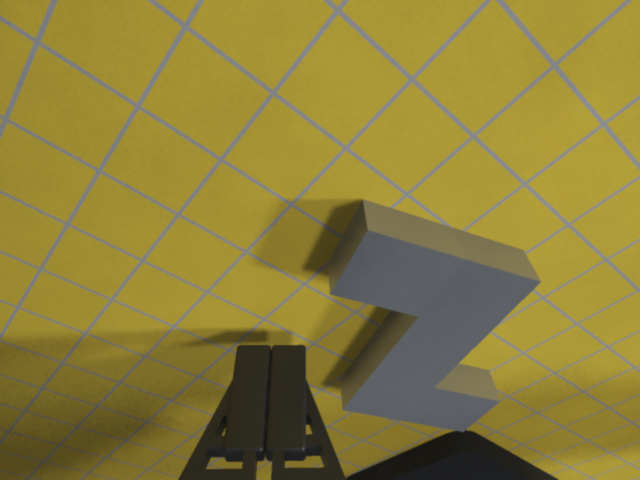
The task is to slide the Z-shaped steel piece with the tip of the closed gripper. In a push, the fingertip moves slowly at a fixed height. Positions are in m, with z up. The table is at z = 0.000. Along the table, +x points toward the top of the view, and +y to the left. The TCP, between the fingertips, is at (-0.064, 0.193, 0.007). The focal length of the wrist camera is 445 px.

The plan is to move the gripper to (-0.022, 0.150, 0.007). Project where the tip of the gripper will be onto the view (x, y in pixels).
(432, 249)

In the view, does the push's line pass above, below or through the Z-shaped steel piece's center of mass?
Above it

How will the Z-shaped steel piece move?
It slides, and turns clockwise by about 25° (seen from above).
